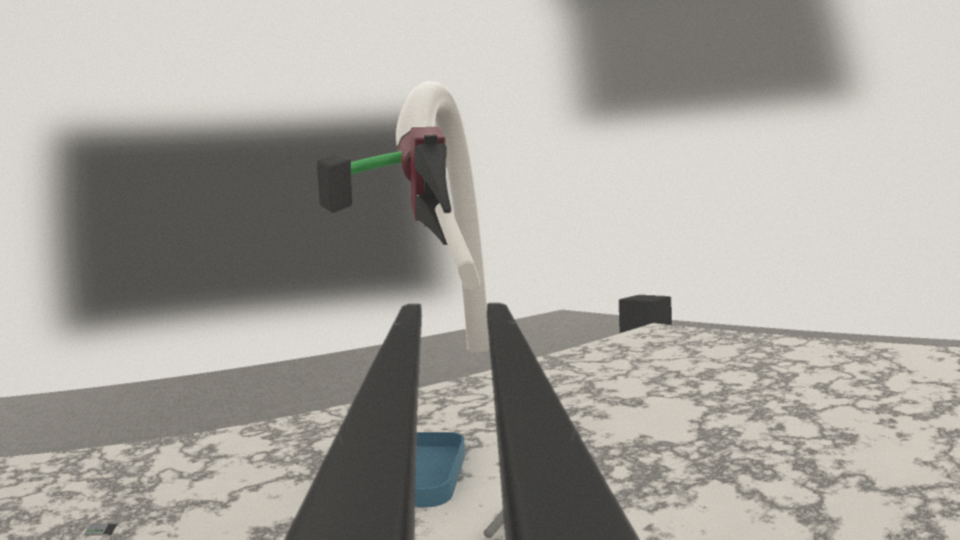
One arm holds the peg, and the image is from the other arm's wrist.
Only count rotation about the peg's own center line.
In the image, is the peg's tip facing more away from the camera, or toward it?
Toward
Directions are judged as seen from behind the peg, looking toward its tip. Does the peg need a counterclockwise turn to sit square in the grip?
Yes
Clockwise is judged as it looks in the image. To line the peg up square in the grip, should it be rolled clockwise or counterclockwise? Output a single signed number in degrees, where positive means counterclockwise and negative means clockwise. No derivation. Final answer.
-18
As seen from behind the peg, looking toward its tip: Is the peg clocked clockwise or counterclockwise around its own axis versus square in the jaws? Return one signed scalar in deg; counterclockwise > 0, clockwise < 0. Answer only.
-18
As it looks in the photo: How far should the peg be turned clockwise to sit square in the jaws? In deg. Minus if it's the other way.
18
